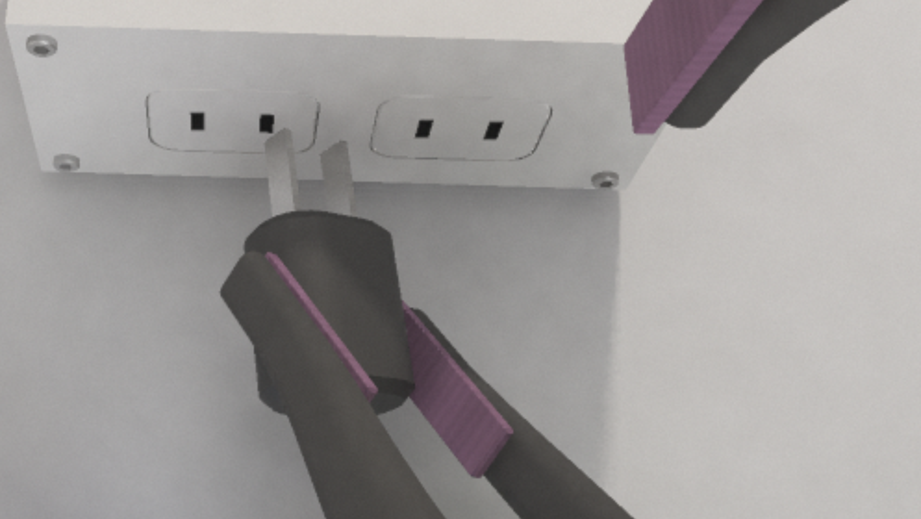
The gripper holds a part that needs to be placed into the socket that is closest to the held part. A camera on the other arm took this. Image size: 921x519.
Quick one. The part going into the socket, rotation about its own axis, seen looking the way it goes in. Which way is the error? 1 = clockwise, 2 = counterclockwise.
1
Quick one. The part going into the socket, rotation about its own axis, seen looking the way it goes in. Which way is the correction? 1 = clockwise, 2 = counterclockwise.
2
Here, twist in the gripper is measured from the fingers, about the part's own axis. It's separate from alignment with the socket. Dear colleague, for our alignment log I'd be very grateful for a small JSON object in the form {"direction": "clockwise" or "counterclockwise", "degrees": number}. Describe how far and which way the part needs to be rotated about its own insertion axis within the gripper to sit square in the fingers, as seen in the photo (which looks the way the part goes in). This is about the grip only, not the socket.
{"direction": "clockwise", "degrees": 7}
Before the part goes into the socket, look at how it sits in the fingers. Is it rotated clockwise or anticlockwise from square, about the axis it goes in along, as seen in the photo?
It's rotated anticlockwise from square.
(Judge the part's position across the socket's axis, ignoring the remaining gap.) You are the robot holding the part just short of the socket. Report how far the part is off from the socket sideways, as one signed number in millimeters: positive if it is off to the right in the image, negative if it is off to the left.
+14 mm
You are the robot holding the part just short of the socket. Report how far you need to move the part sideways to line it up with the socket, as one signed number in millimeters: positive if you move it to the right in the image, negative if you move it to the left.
-14 mm
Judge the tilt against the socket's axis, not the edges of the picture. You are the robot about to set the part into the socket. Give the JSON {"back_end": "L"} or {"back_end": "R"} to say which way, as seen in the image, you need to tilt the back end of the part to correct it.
{"back_end": "L"}
